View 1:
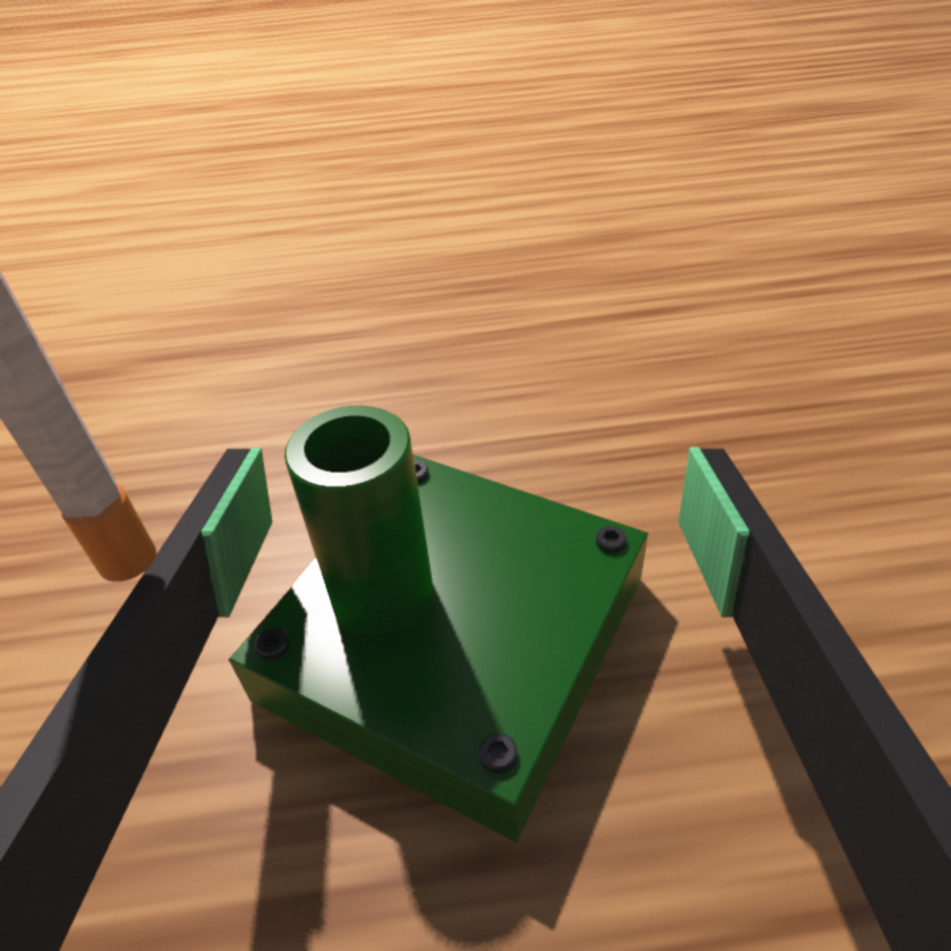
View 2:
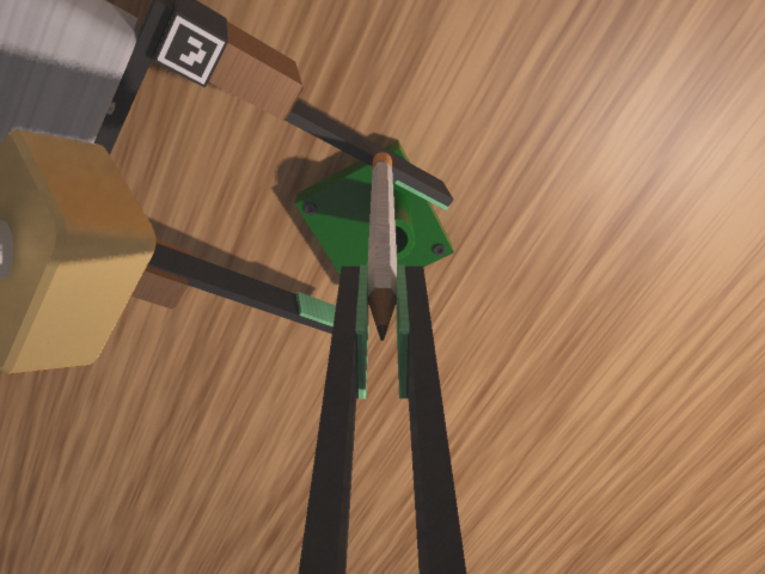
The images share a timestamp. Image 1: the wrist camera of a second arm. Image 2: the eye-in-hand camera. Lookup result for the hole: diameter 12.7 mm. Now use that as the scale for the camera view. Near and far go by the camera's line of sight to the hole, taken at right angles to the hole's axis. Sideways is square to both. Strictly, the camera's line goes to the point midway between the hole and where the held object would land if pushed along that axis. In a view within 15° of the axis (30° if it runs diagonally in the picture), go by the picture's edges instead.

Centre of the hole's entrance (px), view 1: x=347, y=443
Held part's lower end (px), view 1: x=130, y=563
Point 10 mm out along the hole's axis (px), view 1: x=334, y=388
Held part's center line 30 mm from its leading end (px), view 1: x=15, y=371
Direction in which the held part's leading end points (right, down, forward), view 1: [0.05, 0.71, 0.70]
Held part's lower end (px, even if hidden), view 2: x=382, y=160
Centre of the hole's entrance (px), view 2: x=392, y=240
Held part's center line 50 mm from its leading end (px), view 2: x=382, y=207
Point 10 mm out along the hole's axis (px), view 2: x=393, y=250
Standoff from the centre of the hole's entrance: 0.2 mm
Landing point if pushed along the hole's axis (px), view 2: x=382, y=160
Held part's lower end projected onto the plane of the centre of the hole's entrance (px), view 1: x=130, y=564

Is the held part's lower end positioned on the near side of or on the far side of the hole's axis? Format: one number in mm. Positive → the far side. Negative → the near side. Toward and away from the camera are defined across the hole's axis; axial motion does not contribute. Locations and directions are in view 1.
-8.3

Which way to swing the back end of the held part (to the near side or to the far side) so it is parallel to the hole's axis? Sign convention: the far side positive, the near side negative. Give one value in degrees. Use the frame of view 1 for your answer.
1

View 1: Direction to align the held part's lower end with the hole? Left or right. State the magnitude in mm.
Right, 31.8 mm

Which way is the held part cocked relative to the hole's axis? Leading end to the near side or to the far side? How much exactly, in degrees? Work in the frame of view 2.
0°

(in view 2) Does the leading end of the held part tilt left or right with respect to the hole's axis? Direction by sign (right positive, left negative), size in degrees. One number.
1
